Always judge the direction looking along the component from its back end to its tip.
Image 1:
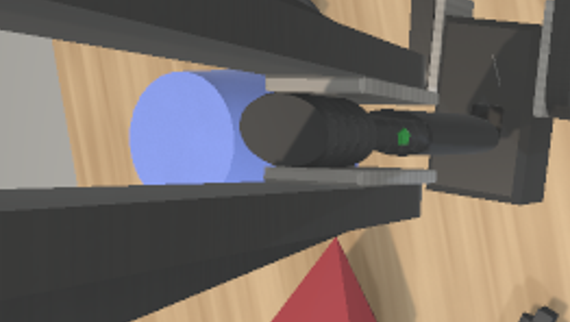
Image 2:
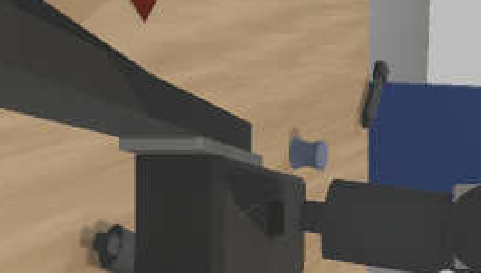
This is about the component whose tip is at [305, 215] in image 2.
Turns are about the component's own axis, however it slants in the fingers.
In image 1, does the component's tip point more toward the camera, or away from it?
Away
